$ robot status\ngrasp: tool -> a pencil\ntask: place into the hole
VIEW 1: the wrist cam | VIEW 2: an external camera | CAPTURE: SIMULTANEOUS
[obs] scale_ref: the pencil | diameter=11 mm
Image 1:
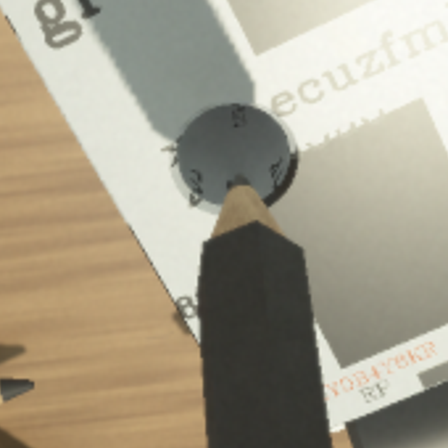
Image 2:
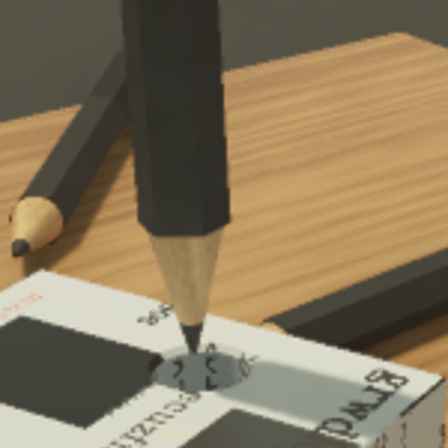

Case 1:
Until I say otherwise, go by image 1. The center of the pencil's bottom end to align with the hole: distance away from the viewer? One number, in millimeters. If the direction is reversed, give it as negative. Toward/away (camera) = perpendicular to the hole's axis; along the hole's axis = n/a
-1.1
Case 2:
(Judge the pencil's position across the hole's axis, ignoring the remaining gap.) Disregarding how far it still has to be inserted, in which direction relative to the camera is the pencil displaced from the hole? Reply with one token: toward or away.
away
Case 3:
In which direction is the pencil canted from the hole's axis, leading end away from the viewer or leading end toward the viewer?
Toward
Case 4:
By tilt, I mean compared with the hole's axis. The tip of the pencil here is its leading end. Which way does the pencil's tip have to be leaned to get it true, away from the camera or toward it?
Away
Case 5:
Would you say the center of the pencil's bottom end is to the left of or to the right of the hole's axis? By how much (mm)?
0.4 mm right
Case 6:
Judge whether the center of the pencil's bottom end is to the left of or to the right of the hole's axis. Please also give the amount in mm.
0.4 mm right
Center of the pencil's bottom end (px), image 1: (239, 177)
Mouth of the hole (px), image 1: (234, 159)
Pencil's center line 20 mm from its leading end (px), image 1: (251, 290)
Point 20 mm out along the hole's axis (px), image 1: (244, 261)
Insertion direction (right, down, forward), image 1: [-0.03, -0.61, 0.79]
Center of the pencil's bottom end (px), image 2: (193, 350)
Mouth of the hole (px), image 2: (201, 366)
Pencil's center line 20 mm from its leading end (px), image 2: (182, 196)
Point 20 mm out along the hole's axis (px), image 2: (195, 215)
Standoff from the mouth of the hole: 1.9 mm
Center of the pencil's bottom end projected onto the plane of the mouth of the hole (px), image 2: (194, 364)
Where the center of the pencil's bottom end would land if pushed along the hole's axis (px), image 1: (238, 168)
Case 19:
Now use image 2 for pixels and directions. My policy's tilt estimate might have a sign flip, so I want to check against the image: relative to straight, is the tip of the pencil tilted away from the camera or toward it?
The tip is tilted toward the camera.
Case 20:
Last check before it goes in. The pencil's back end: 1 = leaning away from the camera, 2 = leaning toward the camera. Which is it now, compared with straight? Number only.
1
